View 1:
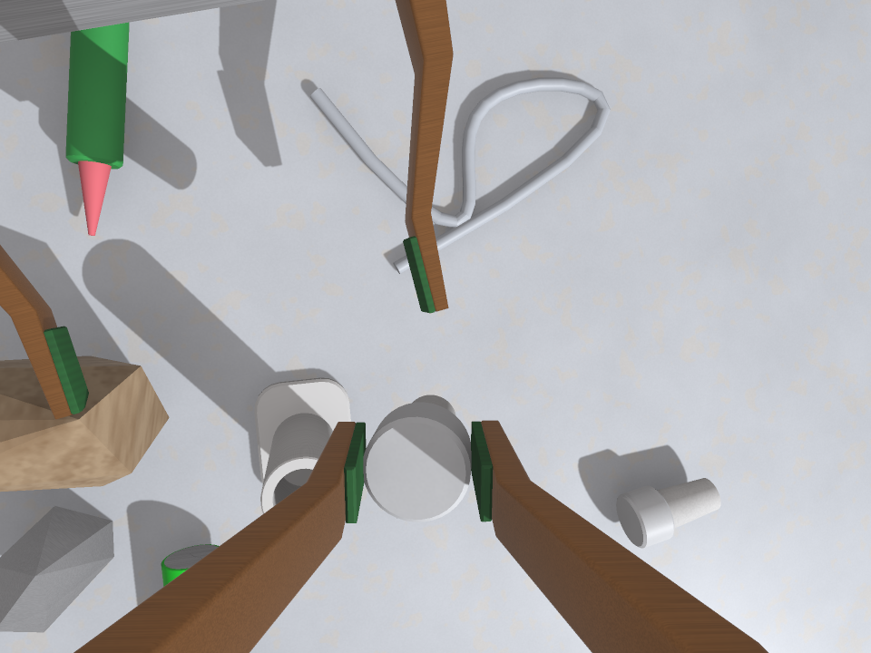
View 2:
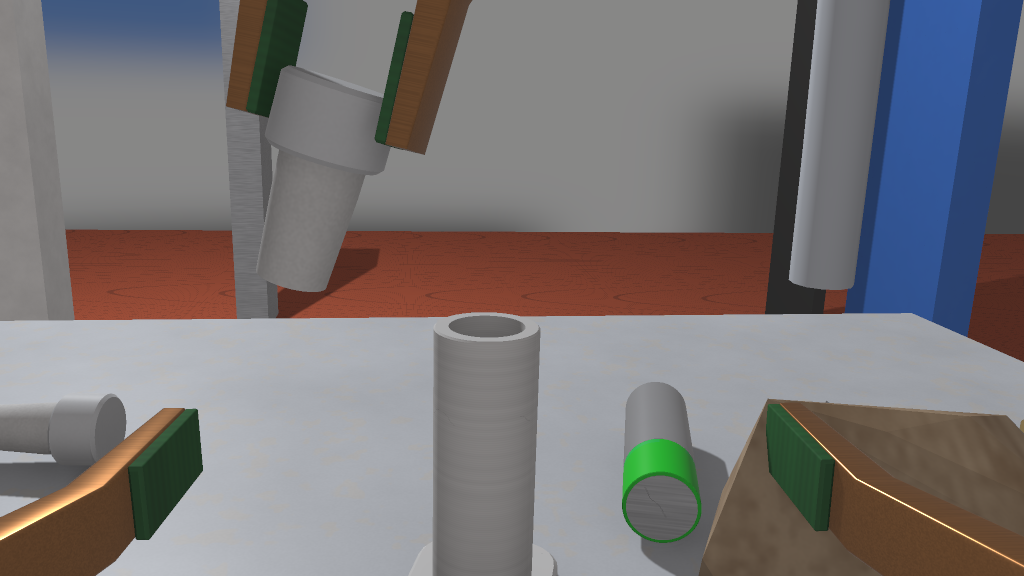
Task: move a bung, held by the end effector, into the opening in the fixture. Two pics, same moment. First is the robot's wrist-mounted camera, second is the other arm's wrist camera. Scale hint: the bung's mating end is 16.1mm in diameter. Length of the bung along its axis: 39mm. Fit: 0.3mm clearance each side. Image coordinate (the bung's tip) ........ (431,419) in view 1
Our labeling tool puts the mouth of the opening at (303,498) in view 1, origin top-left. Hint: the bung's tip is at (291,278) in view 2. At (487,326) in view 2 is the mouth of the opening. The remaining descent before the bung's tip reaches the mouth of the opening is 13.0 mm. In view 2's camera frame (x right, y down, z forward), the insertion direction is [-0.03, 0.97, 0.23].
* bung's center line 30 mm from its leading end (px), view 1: (419,457)
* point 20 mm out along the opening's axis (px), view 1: (303,525)
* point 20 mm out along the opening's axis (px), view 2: (488,234)
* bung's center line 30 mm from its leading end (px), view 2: (332,129)
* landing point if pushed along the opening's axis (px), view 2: (294,342)
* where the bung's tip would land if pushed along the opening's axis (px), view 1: (421,410)
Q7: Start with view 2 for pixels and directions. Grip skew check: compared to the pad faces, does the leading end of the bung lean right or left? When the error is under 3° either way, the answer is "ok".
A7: left
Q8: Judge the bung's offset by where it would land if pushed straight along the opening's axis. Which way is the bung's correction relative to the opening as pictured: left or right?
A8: Right
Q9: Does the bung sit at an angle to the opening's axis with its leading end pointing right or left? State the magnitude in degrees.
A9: left, 16°
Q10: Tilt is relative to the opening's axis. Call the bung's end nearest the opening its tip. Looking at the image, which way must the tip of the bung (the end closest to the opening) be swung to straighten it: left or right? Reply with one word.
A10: right
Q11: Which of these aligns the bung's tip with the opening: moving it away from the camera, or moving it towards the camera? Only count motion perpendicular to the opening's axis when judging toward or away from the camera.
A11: away
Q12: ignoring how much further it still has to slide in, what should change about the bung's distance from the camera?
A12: make it farther
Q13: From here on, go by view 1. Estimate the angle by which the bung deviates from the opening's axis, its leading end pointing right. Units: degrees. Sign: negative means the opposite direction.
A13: 17
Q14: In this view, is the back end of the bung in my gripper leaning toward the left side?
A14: Yes
